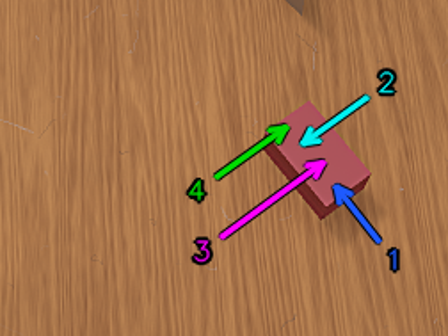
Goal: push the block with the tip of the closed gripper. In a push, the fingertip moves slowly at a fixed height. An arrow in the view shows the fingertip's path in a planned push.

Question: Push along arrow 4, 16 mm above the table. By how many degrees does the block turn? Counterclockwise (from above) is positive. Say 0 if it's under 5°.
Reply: -26
